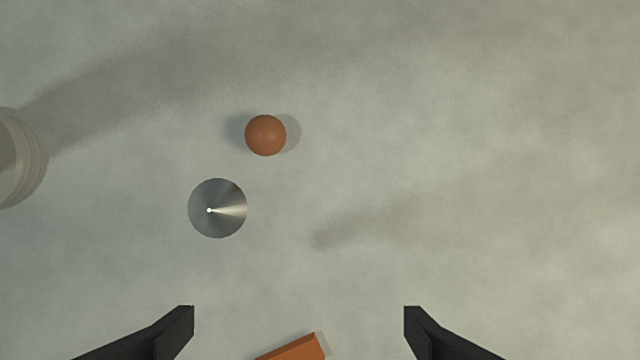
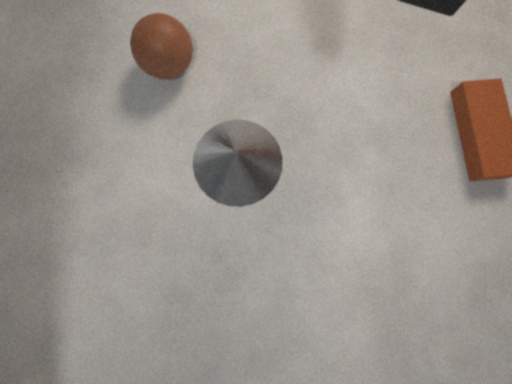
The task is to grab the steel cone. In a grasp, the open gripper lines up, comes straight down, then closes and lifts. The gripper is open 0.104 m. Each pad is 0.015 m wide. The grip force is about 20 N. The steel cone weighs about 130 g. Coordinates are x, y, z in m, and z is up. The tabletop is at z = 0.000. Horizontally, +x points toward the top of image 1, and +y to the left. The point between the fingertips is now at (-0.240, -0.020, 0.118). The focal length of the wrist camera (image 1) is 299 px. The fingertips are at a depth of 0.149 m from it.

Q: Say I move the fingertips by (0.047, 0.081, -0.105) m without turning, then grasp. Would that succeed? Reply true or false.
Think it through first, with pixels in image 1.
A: Open fingertips: (151, 208) and (273, 208)
Their height above the table: 0.013 m
Way in: clear.
The fingers overlap it by 0.007 m from their tips.
They meet a corner or a slope.
That's too steep for friction to hold.
Answer: false
